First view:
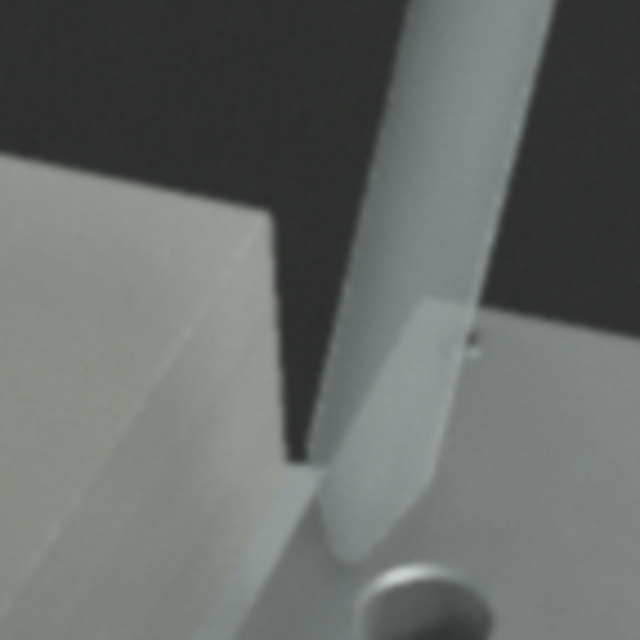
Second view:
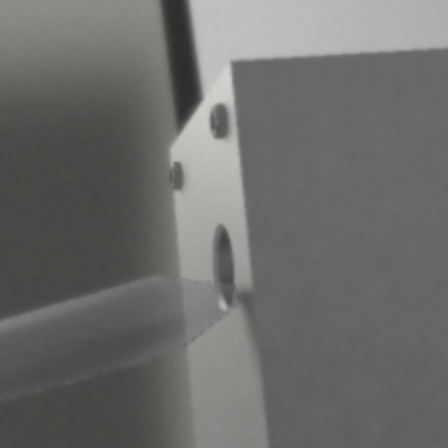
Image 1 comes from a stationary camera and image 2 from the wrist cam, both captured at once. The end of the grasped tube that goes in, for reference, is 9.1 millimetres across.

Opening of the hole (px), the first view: (426, 616)

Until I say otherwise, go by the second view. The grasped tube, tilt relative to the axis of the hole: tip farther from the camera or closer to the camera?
Closer
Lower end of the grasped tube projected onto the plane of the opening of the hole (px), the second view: (241, 293)
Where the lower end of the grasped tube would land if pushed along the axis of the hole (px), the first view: (347, 558)

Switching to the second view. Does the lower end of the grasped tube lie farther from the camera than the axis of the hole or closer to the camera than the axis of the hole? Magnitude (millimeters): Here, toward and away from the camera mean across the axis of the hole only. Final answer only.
8 mm closer

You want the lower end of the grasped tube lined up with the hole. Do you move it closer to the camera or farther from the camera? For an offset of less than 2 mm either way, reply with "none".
Farther
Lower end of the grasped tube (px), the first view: (347, 554)
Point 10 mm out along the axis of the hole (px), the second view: (140, 272)
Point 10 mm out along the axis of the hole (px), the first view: (424, 513)
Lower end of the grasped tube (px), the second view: (237, 293)
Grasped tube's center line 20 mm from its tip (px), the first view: (403, 325)

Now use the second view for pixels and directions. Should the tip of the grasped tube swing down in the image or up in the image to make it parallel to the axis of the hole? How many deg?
13° down

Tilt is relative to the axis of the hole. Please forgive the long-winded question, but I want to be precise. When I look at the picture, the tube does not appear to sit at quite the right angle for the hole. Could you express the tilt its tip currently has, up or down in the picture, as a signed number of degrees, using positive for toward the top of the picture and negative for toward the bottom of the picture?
+13°
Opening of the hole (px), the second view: (222, 268)

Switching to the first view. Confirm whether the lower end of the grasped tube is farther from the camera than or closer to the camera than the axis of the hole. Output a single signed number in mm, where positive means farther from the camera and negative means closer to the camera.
7

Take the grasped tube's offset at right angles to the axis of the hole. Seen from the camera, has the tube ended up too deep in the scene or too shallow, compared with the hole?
Too deep
